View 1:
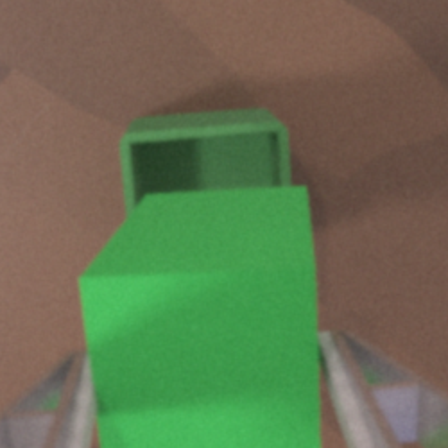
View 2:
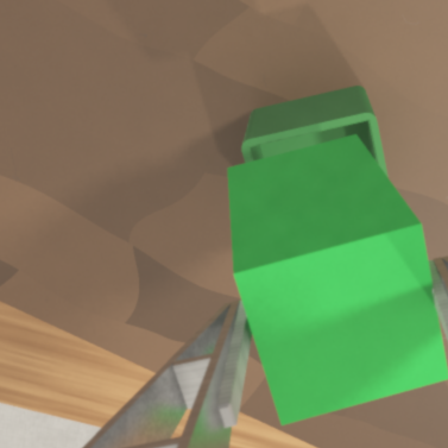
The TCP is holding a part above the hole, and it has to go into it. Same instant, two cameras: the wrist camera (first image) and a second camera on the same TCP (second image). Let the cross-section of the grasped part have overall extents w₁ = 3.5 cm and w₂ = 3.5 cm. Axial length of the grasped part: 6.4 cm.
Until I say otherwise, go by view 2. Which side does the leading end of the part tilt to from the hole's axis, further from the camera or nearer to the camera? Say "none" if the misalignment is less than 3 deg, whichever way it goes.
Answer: none

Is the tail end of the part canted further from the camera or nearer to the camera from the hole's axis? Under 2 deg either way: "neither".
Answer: neither

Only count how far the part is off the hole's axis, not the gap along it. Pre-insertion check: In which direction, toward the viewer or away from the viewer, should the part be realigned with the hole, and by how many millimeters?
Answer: Away from the viewer, 5.9 mm

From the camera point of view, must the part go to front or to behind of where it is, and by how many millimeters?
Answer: To behind, 5.9 mm

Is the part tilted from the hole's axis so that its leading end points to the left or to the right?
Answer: Left

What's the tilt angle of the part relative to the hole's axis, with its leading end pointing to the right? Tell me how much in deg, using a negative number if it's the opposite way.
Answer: -6.5

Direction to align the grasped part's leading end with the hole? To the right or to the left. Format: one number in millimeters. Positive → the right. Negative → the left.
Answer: 4.6

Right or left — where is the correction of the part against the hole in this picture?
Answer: Right
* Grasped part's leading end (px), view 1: [230, 267]
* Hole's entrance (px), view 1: [209, 209]
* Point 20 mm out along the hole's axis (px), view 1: [211, 227]
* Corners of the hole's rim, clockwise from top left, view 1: [129, 143], [277, 132], [285, 273], [143, 284]
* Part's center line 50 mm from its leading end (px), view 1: [211, 349]
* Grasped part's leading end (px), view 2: [307, 211]
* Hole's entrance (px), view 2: [322, 190]
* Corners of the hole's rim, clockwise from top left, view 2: [249, 147], [368, 120], [390, 229], [279, 253]
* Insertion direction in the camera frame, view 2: [-0.04, -0.43, 0.90]
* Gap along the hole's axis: 32.0 mm
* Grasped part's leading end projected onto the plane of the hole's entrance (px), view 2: [306, 173]
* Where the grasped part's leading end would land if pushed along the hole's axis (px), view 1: [224, 233]

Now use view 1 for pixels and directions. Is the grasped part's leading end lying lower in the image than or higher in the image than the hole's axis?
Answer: Lower
